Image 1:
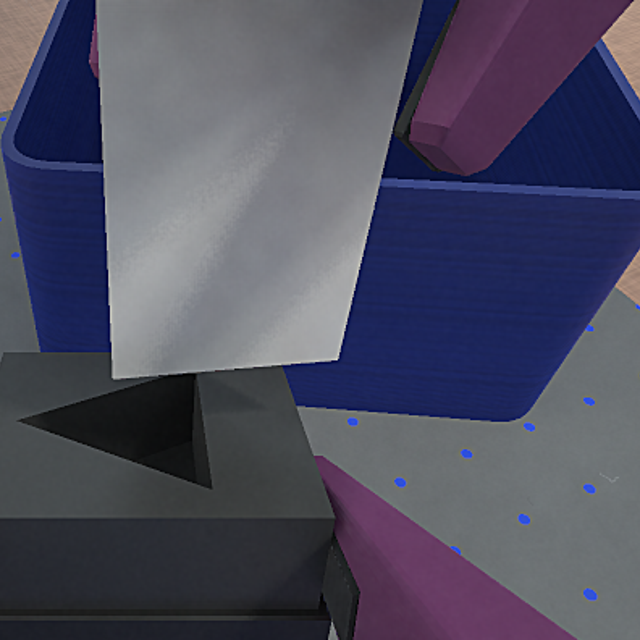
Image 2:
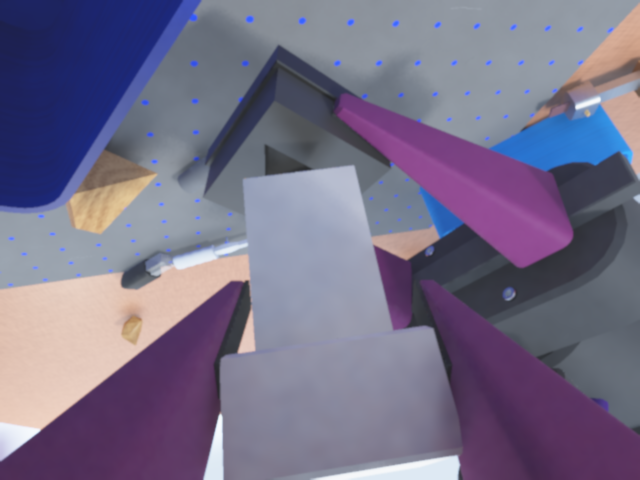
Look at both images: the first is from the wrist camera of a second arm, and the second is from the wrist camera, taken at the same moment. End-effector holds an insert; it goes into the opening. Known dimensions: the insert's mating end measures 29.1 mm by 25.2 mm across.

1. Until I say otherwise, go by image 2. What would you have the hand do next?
Tilt the insert's rear end 9° left and 6° toward the camera, pivoting on its tip. Twist it 37° clockwise, as seen from its rear end. Shift the insert 2.1 mm left and 10.3 mm away from the camera. Then push it straight in.
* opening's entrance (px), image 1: (140, 420)
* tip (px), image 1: (213, 333)
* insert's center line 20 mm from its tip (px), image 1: (224, 198)
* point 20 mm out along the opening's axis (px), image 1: (140, 289)
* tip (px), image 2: (300, 189)
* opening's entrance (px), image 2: (293, 183)
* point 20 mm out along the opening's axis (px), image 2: (290, 234)
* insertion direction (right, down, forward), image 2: [0.01, -0.80, 0.60]
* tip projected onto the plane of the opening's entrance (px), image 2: (301, 159)
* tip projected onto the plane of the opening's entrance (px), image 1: (209, 407)
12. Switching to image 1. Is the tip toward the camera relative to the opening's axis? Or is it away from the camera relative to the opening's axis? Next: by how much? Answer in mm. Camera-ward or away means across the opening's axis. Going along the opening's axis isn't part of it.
4.0 mm away
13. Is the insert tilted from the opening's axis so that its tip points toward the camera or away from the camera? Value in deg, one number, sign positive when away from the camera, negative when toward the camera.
11
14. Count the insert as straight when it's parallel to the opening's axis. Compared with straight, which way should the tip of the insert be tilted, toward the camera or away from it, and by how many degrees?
Toward the camera, 11°
